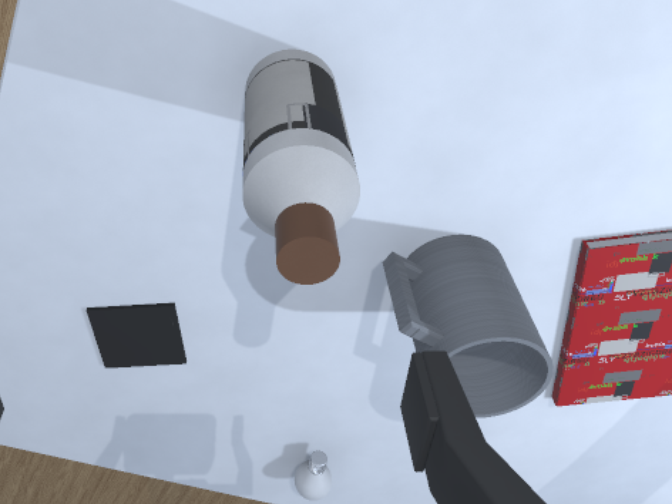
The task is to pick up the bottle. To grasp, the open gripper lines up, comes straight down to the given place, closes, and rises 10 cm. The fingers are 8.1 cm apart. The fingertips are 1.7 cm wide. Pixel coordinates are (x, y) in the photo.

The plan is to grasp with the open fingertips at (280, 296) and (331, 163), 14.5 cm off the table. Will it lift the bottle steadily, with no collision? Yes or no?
Yes
